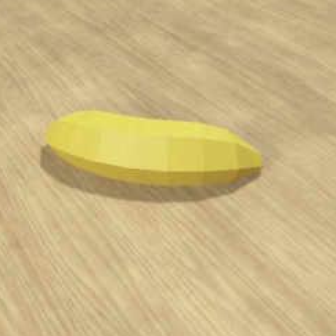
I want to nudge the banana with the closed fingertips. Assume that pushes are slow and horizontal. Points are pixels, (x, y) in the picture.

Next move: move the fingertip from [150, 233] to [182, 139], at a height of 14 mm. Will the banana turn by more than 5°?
Yes.
